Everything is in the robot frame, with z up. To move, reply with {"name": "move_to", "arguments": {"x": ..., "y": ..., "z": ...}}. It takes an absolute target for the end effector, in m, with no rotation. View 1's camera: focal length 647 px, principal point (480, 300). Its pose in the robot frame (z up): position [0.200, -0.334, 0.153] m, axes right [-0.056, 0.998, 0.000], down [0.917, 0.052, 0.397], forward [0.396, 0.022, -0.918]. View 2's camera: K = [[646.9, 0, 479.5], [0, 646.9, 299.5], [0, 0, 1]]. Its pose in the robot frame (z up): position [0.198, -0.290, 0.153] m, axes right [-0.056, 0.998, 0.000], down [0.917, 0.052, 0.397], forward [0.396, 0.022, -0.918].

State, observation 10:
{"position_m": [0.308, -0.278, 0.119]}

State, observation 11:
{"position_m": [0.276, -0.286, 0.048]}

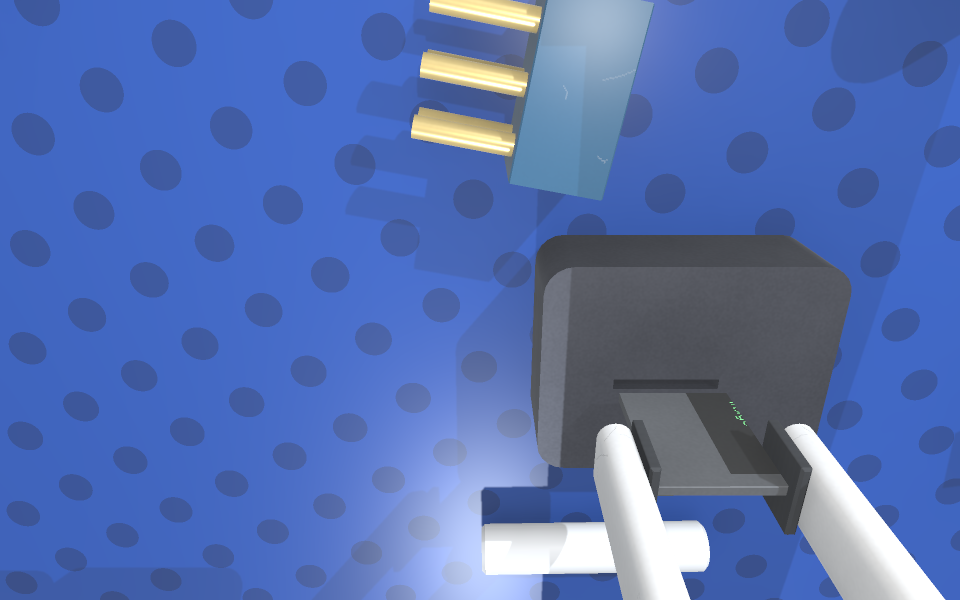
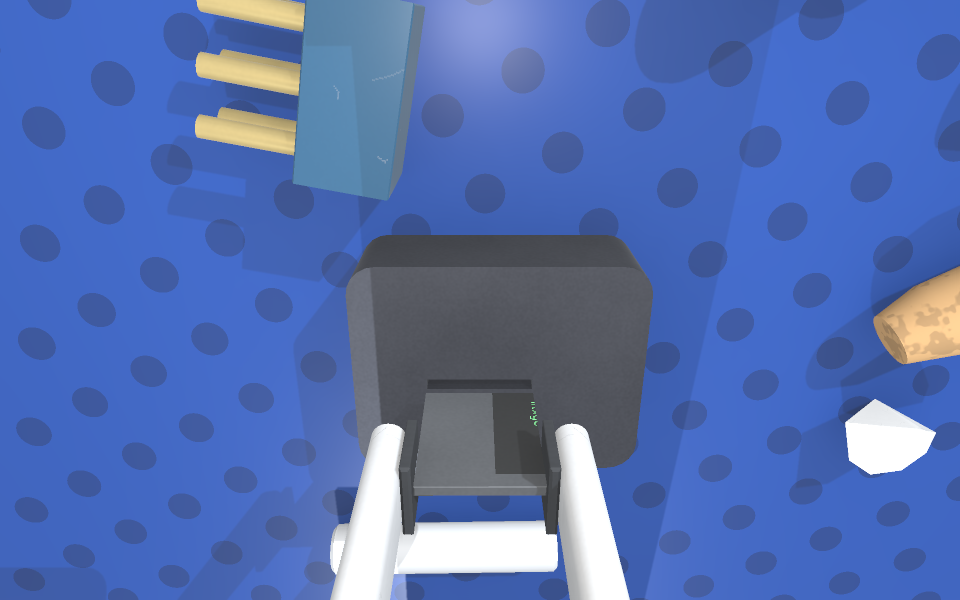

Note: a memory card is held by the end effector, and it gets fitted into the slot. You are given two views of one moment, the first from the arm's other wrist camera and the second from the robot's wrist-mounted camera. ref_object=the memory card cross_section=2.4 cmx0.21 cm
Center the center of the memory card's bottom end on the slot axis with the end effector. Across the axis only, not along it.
{"name": "move_to", "arguments": {"x": 0.276, "y": -0.286, "z": 0.048}}
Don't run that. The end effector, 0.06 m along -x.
{"name": "move_to", "arguments": {"x": 0.216, "y": -0.286, "z": 0.048}}
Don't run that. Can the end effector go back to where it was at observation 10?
{"name": "move_to", "arguments": {"x": 0.308, "y": -0.278, "z": 0.119}}
